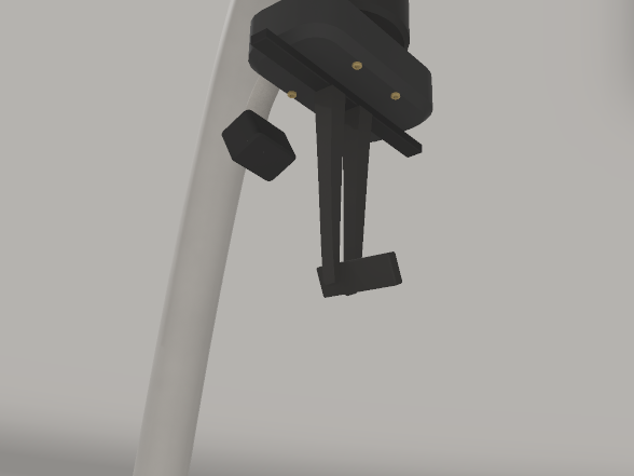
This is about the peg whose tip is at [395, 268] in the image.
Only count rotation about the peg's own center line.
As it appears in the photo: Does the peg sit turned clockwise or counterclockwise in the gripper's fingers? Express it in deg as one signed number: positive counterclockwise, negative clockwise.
31
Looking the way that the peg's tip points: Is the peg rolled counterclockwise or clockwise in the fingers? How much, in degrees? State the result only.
31 deg clockwise
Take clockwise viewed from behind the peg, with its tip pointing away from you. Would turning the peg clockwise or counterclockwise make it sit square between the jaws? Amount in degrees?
31 deg counterclockwise
